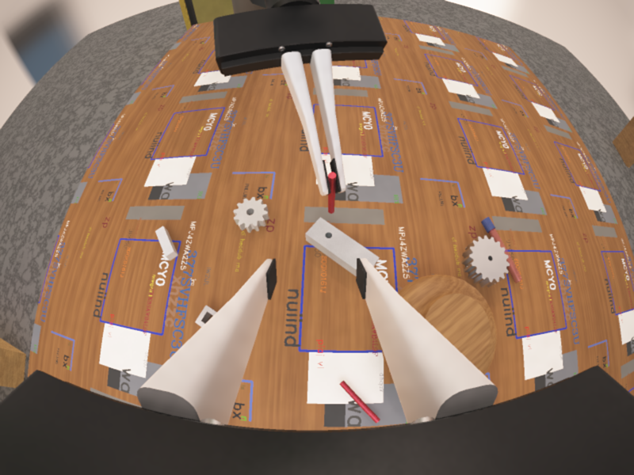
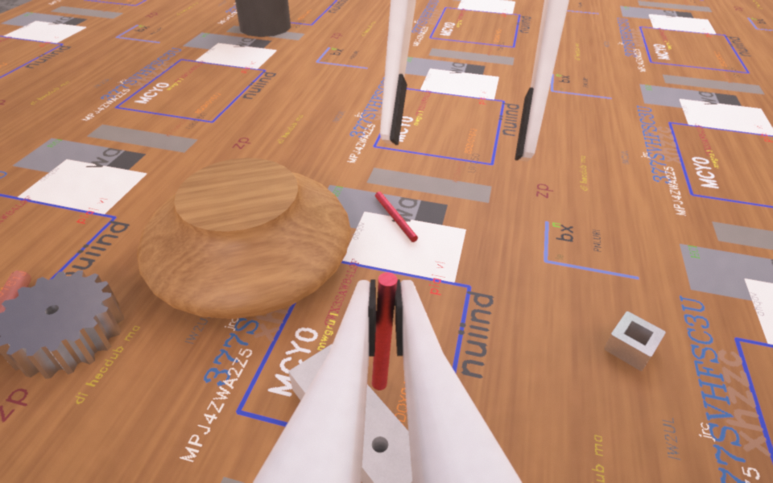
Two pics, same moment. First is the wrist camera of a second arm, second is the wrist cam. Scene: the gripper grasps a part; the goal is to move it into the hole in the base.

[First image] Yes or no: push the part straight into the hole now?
No. Swing the part's rear end 3° further from the camera, pivoting on its lower end. Then slide it straight in.
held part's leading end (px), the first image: (331, 210)
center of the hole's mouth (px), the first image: (328, 235)
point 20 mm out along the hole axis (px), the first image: (329, 224)
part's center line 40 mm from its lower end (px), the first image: (331, 181)
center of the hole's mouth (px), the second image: (380, 444)
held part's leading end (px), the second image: (379, 383)
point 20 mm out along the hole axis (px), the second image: (380, 418)
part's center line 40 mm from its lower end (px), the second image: (386, 298)
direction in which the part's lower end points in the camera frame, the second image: [-0.06, 0.76, 0.65]
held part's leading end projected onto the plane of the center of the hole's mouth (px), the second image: (379, 444)
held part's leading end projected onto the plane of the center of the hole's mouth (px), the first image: (329, 235)
